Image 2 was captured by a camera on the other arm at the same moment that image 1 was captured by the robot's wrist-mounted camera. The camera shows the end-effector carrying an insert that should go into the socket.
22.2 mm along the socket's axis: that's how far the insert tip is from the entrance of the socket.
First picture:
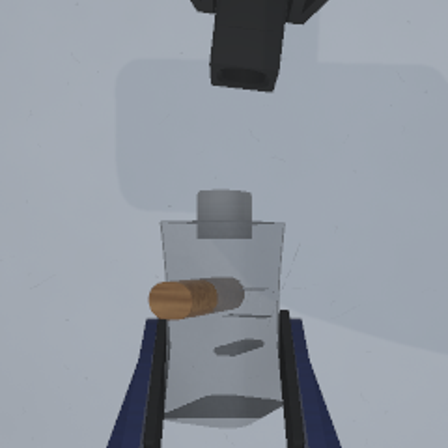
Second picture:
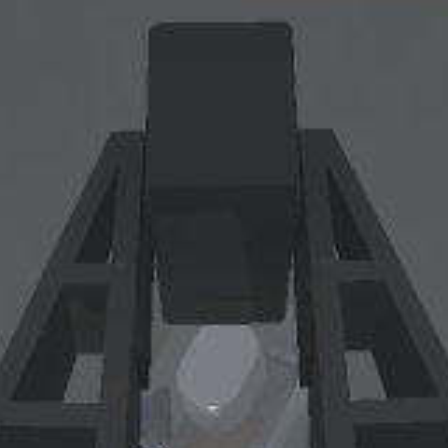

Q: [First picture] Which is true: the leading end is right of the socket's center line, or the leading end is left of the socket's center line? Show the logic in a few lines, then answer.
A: Leading end at [224, 192], socket at [243, 78]
Gap along the axis ≈ 22.2 mm
Pushed straight in, it lands at [239, 72]
Its miss has a component of 4.5 px left
Scale that way ≈ 5.33 px/mm
Offset = 4.5 / 5.33 = 0.8 mm
=> left
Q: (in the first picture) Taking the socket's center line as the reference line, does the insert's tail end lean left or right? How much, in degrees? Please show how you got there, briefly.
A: Leading end at [224, 192]
30 mm back along its center line: [224, 352]
If it were straight, that would be at [205, 351]
The difference has a component of 19.1 px right
At about 5.32 px/mm, that's 19.1 / 5.32 = 3.6 mm
Its tail end leans asin(3.6 / 30) = 7° that way, so its leading end points left
=> 7° right
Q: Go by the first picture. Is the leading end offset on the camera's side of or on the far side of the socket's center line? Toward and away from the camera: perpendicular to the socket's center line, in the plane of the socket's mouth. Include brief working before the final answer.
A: The first picture: leading end at [224, 192], socket at [243, 78]
The second picture: leading end at [217, 362], socket at [223, 251]
Let g be the gap along the axis, d the offset away from the first picture's camera, and s the offset to the right in the first picture
s ≈ -0.8 mm
In the first picture it looks 20.5 mm out along the axis: 0.97 g + 0.25 d = 20.5
In the second picture it looks 13.2 mm out along the axis: 0.44 g - 0.9 d = 13.2
Solving: g = 22.1 mm, d = -3.8 mm
=> camera's side
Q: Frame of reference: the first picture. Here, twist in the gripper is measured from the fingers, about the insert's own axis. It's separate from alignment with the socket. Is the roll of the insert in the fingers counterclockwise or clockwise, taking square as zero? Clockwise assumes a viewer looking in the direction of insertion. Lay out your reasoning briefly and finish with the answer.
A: Across its leading end, its midline runs from [205, 192] to [244, 191]
Square in the fingers, that would run from [203, 192] to [246, 192]
So it's rolled about 27° counterclockwise
=> counterclockwise
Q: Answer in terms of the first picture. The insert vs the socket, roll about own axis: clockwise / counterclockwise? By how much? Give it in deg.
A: 27° counterclockwise
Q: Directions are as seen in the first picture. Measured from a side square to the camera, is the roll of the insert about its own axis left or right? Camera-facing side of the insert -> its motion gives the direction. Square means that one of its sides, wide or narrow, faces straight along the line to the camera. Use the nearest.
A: left
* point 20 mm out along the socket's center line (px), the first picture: [230, 183]
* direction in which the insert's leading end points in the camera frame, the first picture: [0.00, -1.00, -0.05]
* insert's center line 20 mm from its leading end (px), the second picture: [236, 412]
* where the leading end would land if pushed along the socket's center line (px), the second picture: [215, 285]
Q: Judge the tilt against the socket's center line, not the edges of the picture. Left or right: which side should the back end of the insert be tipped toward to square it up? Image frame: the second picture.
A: Left
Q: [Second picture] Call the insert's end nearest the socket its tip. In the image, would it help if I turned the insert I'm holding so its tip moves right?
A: Yes
